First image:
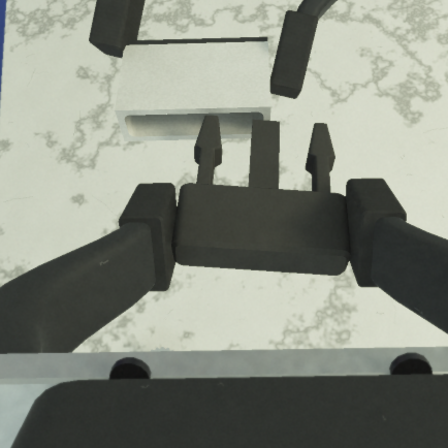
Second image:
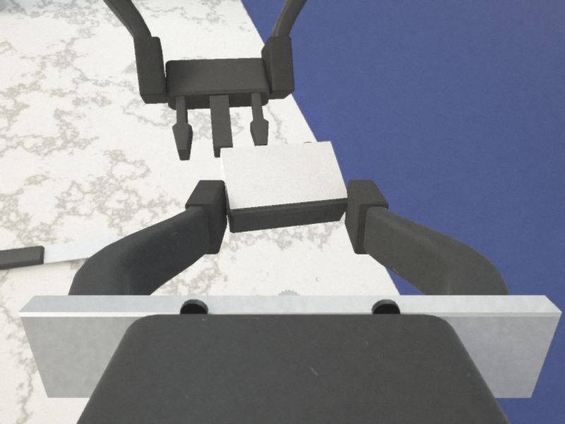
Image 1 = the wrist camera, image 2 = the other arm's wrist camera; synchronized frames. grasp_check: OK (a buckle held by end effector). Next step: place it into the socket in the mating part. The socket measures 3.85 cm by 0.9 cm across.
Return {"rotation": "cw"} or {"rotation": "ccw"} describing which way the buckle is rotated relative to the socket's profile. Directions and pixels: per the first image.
{"rotation": "cw"}

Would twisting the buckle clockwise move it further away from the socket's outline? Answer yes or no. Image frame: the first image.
Yes

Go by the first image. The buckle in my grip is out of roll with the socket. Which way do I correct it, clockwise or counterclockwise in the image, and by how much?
Counterclockwise, by 4°.

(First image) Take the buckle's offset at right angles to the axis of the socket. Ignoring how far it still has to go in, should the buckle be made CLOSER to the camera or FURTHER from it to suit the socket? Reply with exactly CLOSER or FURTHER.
FURTHER

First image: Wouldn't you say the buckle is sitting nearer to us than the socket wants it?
Yes

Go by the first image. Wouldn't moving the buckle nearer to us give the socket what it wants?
No

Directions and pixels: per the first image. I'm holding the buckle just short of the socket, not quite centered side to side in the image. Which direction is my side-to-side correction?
Leftward.

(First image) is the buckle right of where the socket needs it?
yes

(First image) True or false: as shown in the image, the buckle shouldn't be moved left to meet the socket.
False

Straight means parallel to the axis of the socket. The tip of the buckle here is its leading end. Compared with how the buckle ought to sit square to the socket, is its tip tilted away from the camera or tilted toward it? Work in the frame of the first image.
Away from the camera

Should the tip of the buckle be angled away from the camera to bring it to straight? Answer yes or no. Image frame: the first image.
no

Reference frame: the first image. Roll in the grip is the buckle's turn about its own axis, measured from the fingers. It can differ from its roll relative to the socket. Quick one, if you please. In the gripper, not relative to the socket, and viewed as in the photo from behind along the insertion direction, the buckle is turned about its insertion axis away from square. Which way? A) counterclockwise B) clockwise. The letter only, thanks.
B

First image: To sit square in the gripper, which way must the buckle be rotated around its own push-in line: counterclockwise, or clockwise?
It must be rotated counterclockwise, by 4 degrees.

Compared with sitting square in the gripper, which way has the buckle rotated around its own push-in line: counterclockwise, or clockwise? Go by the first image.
It has rotated clockwise, by 4 degrees.

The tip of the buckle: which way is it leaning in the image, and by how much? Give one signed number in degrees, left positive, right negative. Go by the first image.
-3°

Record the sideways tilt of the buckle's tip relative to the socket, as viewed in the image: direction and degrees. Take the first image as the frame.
Right, 3°

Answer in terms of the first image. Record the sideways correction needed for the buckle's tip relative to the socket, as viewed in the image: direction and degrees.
Left, 3°
